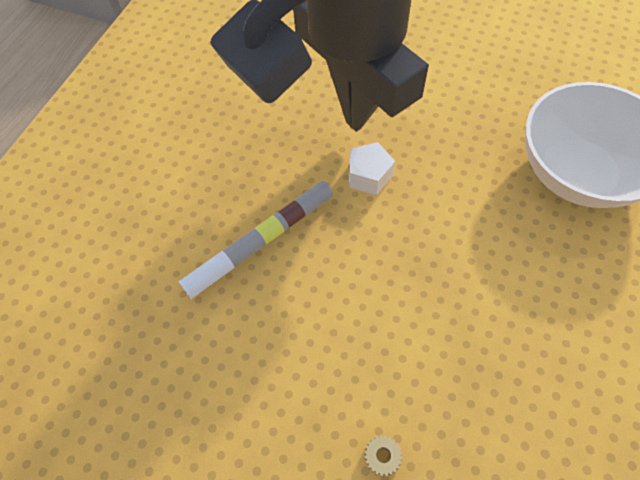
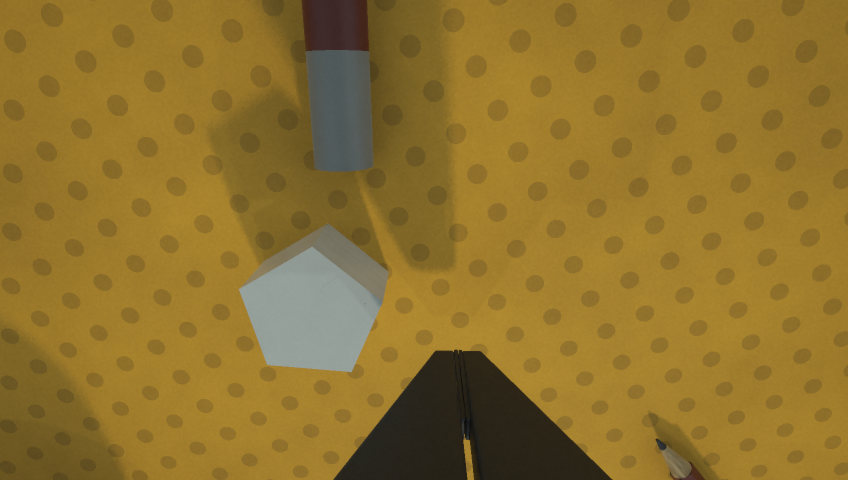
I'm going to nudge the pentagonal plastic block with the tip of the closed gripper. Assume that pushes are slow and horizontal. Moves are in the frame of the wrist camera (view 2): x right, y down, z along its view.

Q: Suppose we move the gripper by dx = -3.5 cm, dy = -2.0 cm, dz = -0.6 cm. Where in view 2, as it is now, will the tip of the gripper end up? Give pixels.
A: [335, 294]

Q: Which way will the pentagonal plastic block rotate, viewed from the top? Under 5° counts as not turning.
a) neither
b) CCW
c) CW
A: b
